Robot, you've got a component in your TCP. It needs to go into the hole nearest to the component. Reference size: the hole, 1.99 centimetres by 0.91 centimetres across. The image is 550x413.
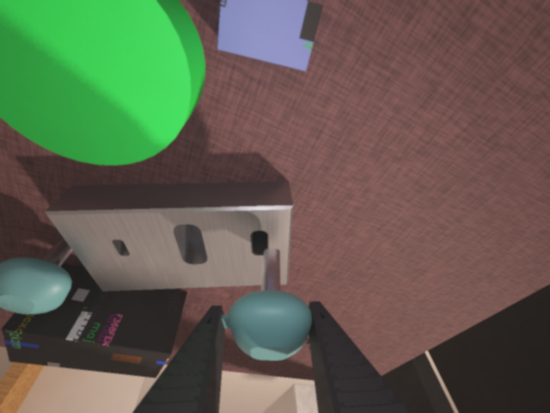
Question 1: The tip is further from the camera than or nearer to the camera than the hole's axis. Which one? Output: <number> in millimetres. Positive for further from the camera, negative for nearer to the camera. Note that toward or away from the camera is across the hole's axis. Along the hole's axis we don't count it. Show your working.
Tip at [272, 258], hole at [259, 243]
Gap along the axis ≈ 12.4 mm
Pushed straight in, it lands at [271, 241]
Its miss has a component of 1.4 px nearer to the camera
Scale that way ≈ 1.18 px/mm
Offset = 1.4 / 1.18 = 1.2 mm
Answer: -1.2
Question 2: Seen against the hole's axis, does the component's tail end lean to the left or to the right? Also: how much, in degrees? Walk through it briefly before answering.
Tip at [272, 258]
30 mm back along its center line: [270, 313]
If it were straight, that would be at [274, 309]
The difference has a component of 4.4 px to the left
At about 2.17 px/mm, that's 4.4 / 2.17 = 2.0 mm
Its tail end leans asin(2.0 / 30) = 4° that way, so its tip points to the right
Answer: left, 4 degrees
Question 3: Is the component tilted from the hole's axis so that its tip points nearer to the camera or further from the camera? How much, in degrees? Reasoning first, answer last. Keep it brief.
If it were straight, the component would be seen about 50° from end-on
It's seen about 56° from end-on
Its tail end leans 56 - 50 = 6° further from the camera, so its tip points nearer to the camera
Answer: nearer, 6 degrees
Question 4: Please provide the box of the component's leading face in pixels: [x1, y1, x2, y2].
[264, 248, 280, 267]
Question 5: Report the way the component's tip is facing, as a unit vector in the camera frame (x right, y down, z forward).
[0.02, -0.69, 0.72]
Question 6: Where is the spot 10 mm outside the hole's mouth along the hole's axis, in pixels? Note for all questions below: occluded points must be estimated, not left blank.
[259, 256]
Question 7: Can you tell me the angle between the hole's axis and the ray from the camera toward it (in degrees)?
47 degrees
